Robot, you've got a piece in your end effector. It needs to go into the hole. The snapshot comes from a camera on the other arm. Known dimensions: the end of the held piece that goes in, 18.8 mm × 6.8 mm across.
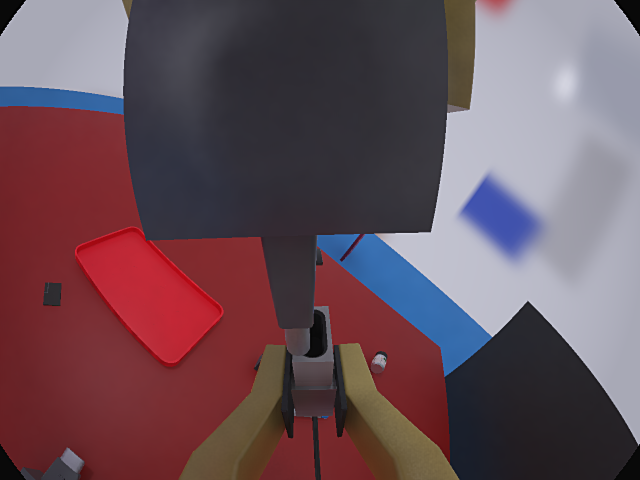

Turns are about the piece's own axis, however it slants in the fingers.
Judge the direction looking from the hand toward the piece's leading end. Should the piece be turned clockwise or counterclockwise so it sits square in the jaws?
Clockwise
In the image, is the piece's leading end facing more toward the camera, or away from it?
Away
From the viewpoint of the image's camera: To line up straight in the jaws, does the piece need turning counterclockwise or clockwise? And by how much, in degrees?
14° clockwise
